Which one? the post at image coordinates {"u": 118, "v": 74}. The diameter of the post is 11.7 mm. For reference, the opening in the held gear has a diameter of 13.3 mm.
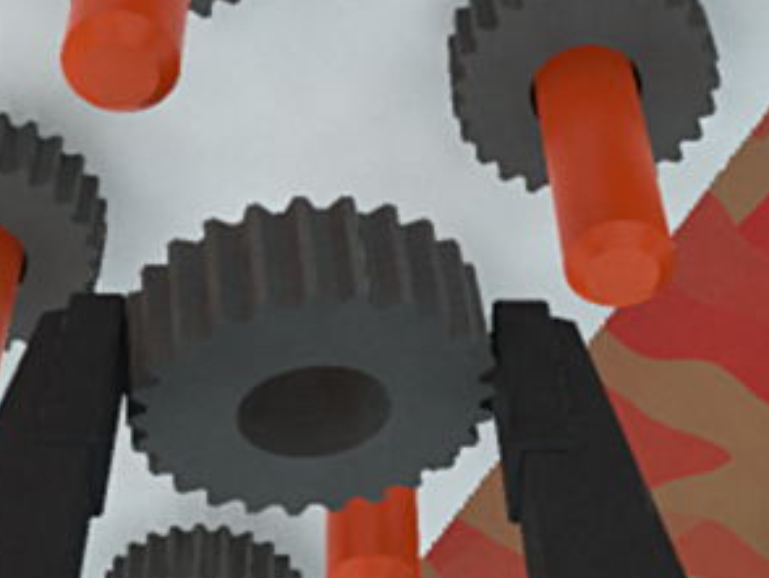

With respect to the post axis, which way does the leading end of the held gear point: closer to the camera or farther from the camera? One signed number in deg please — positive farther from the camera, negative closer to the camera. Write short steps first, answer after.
If it were straight, the held gear would be seen about 41° from end-on
It's seen about 52° from end-on
Its tail end leans 52 - 41 = 11° farther from the camera, so its leading end points closer to the camera
Answer: -11

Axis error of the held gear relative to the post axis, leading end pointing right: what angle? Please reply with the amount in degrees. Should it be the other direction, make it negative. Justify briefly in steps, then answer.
Leading end at [302, 316]
10 mm back along its center line: [313, 407]
If it were straight, that would be at [300, 393]
The difference has a component of 15.3 px right
At about 11.76 px/mm, that's 15.3 / 11.76 = 1.3 mm
Its tail end leans asin(1.3 / 10) = 7° that way, so its leading end points left
Answer: -7

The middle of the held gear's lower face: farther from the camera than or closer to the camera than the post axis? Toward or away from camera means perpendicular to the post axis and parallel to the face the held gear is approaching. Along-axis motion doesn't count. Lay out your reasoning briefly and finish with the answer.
Leading end at [302, 316], post at [118, 74]
Gap along the axis ≈ 24.2 mm
Pushed straight on, it lands at [305, 157]
Its miss has a component of 65.7 px farther from the camera
Scale that way ≈ 8.45 px/mm
Offset = 65.7 / 8.45 = 7.8 mm
Answer: farther

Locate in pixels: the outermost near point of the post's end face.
[120, 40]

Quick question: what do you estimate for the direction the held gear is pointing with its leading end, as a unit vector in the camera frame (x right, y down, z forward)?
[-0.10, -0.74, 0.66]
